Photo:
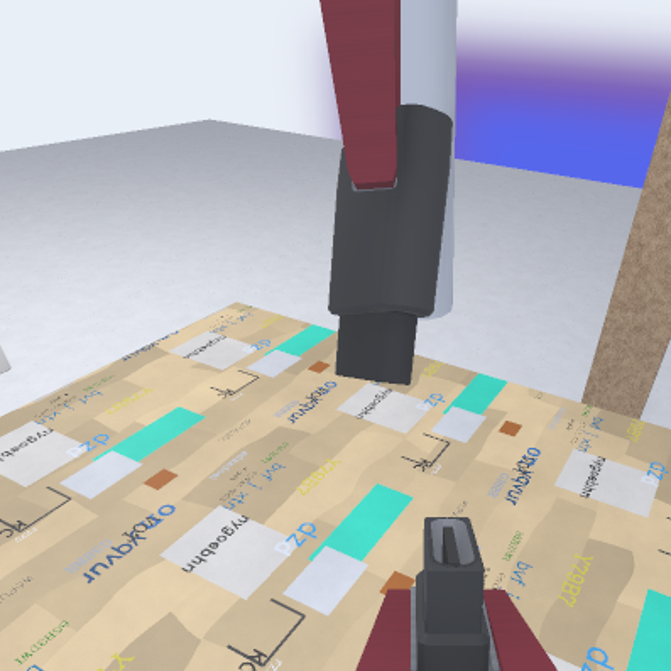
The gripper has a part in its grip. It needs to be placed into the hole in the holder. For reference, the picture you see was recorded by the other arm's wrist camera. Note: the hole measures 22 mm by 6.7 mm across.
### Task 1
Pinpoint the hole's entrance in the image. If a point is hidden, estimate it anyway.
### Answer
x=451, y=539
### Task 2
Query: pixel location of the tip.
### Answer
x=370, y=379
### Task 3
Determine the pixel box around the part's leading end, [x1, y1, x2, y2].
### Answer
[335, 375, 410, 385]
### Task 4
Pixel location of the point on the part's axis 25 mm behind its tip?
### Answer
x=384, y=223
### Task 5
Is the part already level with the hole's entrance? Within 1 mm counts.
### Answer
no
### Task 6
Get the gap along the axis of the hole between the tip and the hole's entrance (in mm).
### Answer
27.4 mm
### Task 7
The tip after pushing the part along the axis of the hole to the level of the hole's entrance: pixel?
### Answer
x=372, y=528
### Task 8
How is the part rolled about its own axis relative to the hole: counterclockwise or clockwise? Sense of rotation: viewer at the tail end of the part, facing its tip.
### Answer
counterclockwise
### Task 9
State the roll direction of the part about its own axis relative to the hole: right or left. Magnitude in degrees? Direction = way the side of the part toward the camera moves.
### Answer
right, 28.9°
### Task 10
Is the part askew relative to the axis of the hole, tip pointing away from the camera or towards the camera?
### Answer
towards
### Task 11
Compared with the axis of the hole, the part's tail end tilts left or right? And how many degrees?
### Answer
right, 5.9°
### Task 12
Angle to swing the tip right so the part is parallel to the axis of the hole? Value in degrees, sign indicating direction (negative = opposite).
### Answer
+5.9
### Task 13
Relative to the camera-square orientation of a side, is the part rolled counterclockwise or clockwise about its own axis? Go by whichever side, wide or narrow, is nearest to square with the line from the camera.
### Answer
counterclockwise
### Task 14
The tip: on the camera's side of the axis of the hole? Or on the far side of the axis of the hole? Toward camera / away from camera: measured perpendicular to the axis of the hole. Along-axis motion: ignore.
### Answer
far side
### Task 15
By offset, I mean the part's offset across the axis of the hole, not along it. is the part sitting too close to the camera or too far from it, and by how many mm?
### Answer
too far from the camera, 5.2 mm
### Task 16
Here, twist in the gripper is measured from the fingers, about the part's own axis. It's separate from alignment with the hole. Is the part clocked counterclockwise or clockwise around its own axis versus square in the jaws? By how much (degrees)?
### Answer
counterclockwise, 28.7°
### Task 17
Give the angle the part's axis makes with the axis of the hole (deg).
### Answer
7.8°
